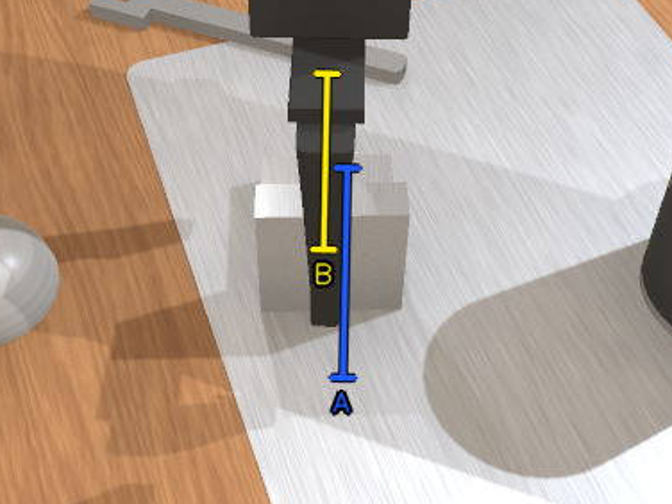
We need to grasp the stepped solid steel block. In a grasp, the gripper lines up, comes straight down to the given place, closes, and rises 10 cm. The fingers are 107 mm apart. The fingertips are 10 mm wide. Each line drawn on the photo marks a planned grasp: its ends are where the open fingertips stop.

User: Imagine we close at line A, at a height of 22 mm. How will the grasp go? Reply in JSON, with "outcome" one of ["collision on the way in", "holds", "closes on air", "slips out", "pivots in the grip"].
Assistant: {"outcome": "holds"}
